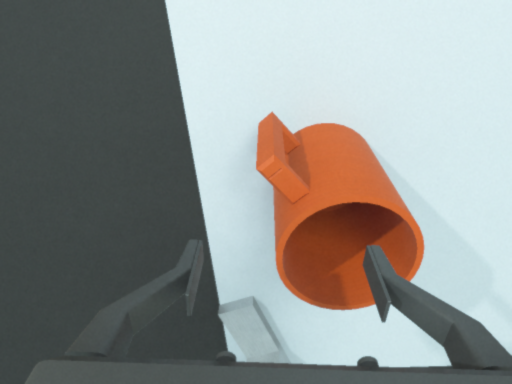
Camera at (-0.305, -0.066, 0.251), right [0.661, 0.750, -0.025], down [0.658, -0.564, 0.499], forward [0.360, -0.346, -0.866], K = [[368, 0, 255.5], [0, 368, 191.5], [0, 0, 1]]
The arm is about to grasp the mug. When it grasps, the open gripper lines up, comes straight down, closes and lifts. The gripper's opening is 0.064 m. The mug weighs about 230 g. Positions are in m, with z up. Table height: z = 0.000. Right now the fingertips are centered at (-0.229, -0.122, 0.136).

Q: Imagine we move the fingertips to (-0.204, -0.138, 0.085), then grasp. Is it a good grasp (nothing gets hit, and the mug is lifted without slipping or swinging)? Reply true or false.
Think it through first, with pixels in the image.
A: Open fingertips: (227, 233) and (342, 237)
Their height above the table: 0.085 m
Way in: clear.
The fingers overlap it by 0.016 m from their tips.
Width at the pads: 0.003 m
Once gripped, the pads press on it head-on.
Weight: about 230 g
Center of mass: (326, 195), 0.032 m horizontally from the middle of where it's gripped
The pads can hold that.
Answer: true

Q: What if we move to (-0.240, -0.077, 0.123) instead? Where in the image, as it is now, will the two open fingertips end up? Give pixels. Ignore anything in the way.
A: (268, 149) and (439, 154)

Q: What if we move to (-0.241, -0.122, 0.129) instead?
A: (183, 221) and (343, 226)

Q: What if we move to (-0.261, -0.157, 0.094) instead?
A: (120, 194) and (248, 198)

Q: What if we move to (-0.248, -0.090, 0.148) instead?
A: (223, 189) and (424, 195)

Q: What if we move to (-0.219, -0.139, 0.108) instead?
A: (201, 242) and (331, 247)

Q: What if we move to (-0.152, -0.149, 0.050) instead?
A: (272, 257) and (364, 260)

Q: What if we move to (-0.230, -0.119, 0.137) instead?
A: (203, 247) and (367, 252)
